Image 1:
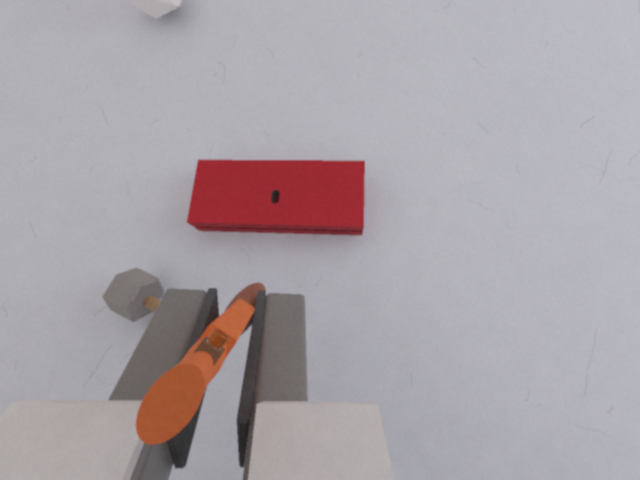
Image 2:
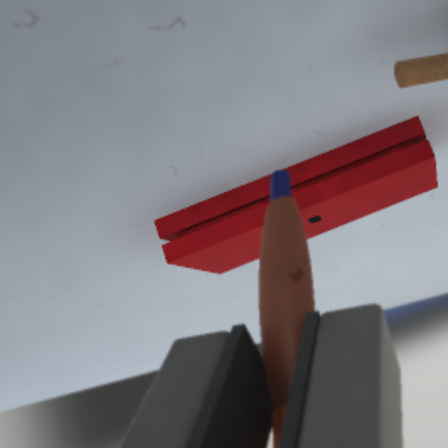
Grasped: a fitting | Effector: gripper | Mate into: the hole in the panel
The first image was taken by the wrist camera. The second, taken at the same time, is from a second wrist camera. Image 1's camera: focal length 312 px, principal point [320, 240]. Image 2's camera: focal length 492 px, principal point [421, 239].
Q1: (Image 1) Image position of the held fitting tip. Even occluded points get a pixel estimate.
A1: [252, 298]

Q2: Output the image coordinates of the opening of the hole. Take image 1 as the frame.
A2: [275, 196]

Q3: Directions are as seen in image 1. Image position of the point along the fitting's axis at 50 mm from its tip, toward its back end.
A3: [226, 331]

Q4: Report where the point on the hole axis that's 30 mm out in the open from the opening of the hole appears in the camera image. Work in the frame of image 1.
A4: [253, 155]

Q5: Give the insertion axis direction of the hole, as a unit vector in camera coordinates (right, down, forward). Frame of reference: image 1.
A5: [0.08, 0.28, 0.96]

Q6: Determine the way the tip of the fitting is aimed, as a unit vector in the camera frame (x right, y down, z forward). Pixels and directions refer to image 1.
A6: [-0.11, 0.06, 0.99]

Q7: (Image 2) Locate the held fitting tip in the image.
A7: [279, 177]

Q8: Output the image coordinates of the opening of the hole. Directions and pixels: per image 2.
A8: [314, 219]

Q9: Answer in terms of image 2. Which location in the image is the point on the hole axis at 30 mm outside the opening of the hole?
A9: [354, 327]

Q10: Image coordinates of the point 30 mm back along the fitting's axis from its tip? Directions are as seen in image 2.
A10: [288, 340]

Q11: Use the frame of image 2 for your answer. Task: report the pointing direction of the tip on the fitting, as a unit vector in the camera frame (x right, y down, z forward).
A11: [-0.15, -0.91, 0.37]

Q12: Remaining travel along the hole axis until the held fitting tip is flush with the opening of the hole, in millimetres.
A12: 2.0 mm

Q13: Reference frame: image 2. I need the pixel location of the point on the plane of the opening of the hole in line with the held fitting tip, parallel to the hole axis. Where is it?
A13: [276, 167]

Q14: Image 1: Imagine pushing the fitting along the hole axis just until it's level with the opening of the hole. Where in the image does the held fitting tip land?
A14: [254, 298]

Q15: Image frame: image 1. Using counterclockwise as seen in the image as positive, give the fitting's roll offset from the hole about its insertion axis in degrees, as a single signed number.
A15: -31

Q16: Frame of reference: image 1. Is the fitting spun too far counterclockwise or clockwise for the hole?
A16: Clockwise

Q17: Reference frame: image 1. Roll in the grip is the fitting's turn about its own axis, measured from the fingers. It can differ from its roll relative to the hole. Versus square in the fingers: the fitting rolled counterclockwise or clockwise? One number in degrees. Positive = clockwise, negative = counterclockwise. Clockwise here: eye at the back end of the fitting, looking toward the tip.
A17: 31

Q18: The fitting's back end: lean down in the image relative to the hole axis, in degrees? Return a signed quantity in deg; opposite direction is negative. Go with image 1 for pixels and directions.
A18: 13

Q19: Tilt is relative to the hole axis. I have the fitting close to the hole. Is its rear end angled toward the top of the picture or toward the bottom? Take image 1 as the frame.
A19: Bottom

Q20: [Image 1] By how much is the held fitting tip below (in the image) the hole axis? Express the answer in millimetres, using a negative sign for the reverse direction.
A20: 39.5

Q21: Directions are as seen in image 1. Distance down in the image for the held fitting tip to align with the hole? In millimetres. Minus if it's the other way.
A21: -39.5
